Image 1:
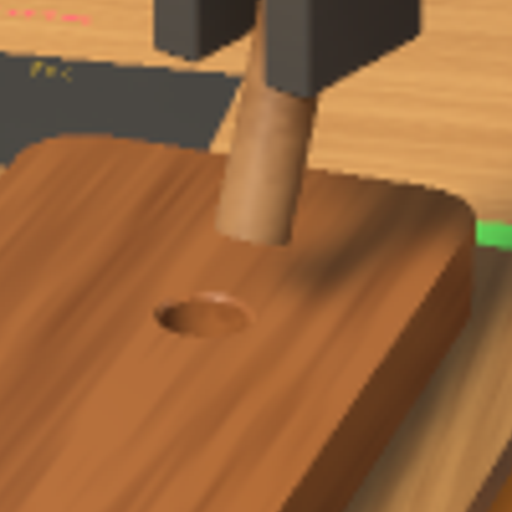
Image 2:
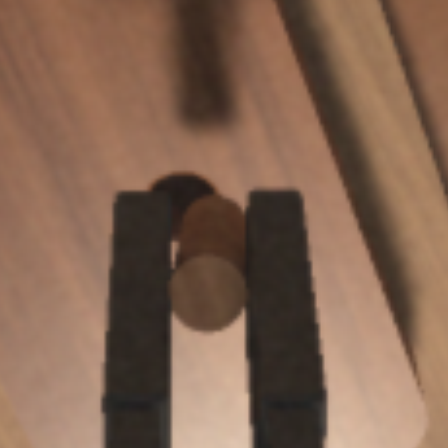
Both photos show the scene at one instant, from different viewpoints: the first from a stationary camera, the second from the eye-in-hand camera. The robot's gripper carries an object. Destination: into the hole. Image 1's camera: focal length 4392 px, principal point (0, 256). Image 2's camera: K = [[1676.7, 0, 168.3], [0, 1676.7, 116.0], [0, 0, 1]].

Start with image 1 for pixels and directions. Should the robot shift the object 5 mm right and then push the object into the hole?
Not yet. That move goes the wrong way. Tilt the object's rear end 10 deg left and 17 deg to the near side, pivoting on its tip. Move the object 5 mm left. Then guide it straight in.
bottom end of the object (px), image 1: (251, 236)
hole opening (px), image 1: (204, 314)
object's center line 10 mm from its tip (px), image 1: (270, 142)
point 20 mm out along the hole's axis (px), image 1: (208, 139)
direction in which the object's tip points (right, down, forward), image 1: [-0.19, 0.97, 0.16]
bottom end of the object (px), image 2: (215, 227)
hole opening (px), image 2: (182, 206)
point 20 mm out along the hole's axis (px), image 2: (182, 291)
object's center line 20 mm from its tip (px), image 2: (211, 262)
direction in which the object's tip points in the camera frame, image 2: [0.05, -0.13, 0.99]
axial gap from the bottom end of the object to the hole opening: 9 mm
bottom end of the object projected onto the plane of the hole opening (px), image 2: (213, 189)
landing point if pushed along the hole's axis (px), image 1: (249, 318)

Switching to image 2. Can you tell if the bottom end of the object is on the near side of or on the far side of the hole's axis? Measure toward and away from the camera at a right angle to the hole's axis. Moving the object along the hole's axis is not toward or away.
near side

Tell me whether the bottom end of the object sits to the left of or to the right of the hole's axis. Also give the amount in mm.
4 mm right

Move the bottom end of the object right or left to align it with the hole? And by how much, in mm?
4 mm left
